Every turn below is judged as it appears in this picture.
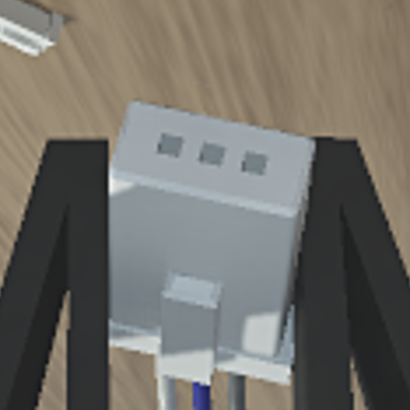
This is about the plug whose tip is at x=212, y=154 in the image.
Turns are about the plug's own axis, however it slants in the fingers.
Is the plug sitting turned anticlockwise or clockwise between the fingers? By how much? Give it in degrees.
Clockwise, 14°
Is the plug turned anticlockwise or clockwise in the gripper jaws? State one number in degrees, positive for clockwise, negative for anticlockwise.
14
